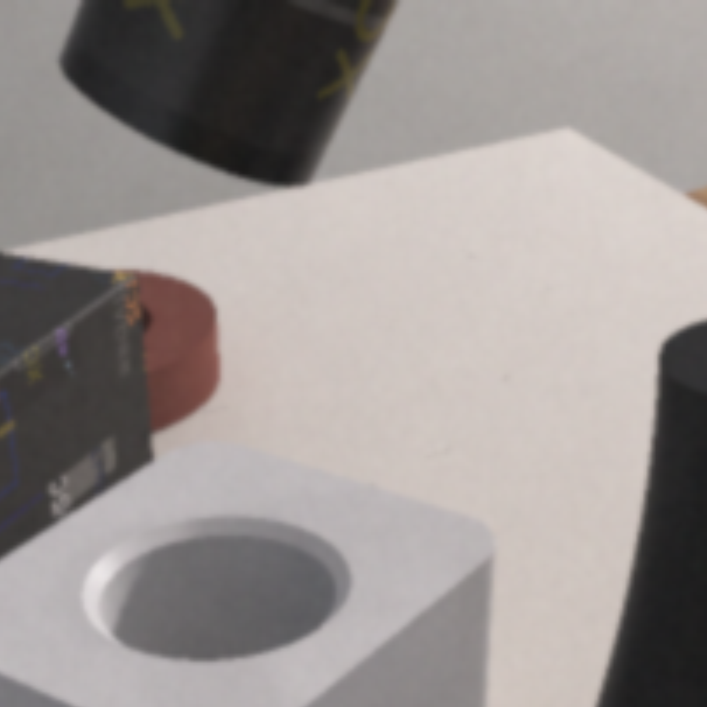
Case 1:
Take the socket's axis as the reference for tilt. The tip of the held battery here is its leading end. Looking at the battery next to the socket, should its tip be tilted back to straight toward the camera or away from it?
Its tip should be tilted back away from the camera.
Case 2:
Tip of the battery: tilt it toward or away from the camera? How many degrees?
Away, 3°
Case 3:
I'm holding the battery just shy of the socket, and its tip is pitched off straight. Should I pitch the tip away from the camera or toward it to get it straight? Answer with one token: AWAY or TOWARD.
AWAY
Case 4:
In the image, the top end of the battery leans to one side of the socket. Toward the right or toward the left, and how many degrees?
Toward the right, 28°
